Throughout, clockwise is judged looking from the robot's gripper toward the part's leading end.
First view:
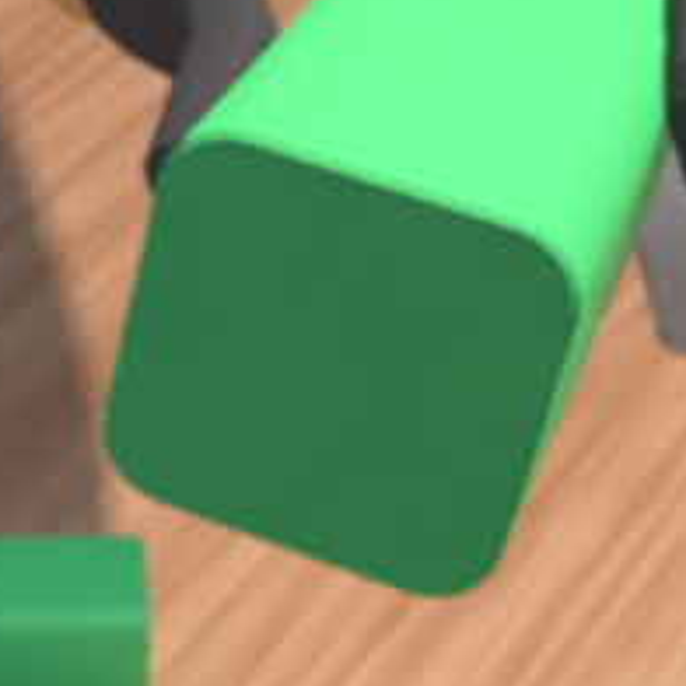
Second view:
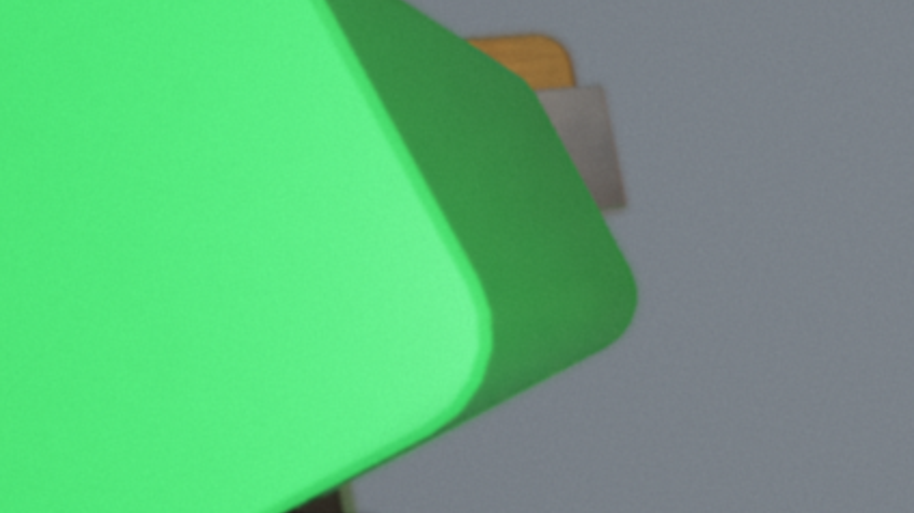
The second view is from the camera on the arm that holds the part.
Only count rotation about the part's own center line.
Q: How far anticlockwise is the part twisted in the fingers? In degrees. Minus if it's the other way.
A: 28
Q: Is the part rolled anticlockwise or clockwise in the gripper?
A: anticlockwise
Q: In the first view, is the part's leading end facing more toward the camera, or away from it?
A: toward
